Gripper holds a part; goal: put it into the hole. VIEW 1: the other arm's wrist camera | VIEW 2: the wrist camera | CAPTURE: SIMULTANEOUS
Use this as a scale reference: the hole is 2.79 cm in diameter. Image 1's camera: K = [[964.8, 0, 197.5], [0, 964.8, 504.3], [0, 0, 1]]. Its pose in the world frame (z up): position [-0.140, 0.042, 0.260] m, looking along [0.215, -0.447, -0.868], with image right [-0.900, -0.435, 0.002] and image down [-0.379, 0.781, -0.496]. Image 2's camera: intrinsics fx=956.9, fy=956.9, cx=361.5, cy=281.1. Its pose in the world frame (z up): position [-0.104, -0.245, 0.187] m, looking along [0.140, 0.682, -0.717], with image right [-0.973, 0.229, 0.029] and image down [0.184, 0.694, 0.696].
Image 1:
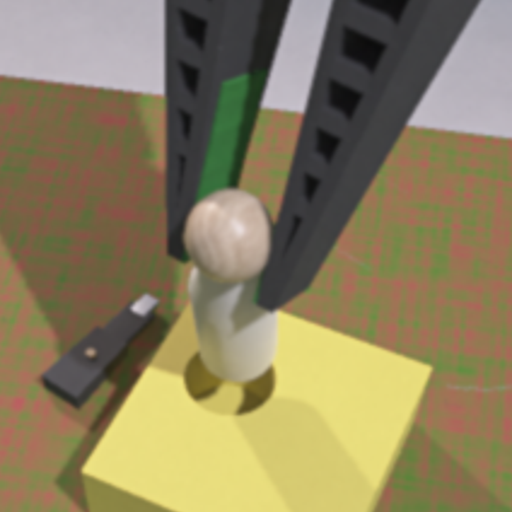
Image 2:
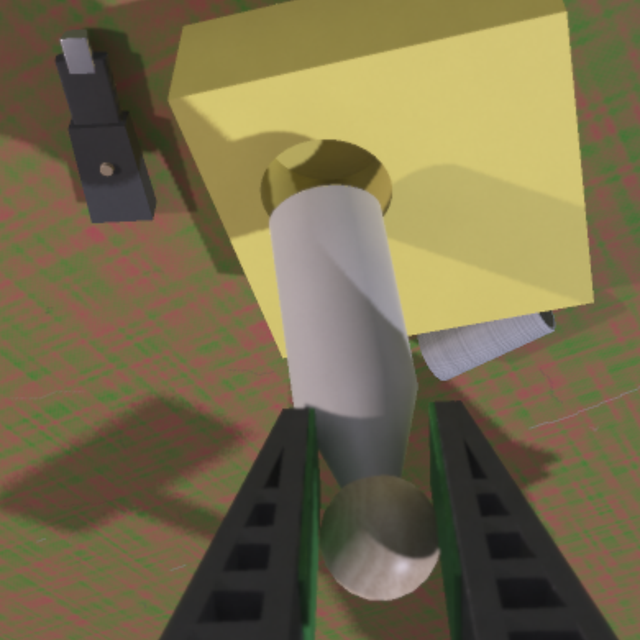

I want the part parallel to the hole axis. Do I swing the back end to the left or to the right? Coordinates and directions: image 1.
Right
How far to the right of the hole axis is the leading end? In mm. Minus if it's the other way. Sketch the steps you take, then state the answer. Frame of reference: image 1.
Leading end at x=237, y=345, hole at x=230, y=377
Gap along the axis ≈ 11.8 mm
Pushed straight in, it lands at x=236, y=370
Its miss has a component of 6.0 px to the right
Scale that way ≈ 3.34 px/mm
Offset = 6.0 / 3.34 = 1.8 mm
Answer: 1.8
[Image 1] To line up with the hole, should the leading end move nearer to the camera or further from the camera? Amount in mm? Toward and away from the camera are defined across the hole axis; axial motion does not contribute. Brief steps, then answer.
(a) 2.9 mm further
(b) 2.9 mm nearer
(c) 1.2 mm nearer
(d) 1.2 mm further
Image 1: leading end at x=237, y=345, hole at x=230, y=377
Image 2: leading end at x=325, y=217, hole at x=326, y=193
Let g be the gap along the axis, d the offset away from image 1's camera, and s the offset to the right in image 1
s ≈ 1.8 mm
In image 1 it looks 9.4 mm out along the axis: 0.61 g + 0.8 d = 9.4
In image 2 it looks 4.7 mm out along the axis: 0.63 g - 0.62 d - 0.47 s = 4.7
Solving: g = 11.6 mm, d = 2.9 mm
Answer: b
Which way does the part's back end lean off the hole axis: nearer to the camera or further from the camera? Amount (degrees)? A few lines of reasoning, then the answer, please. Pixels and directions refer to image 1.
If it were straight, the part would be seen about 39° from end-on
It's seen about 22° from end-on
Its back end leans 39 - 22 = 17° nearer to the camera, so its leading end points further from the camera
Answer: Nearer, 17 deg
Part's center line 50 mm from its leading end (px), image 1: x=232, y=266
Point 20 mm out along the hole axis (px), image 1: x=232, y=334
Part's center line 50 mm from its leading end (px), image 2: x=365, y=453
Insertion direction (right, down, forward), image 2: [-0.03, -0.70, 0.72]
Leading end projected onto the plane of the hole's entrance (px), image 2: x=325, y=180
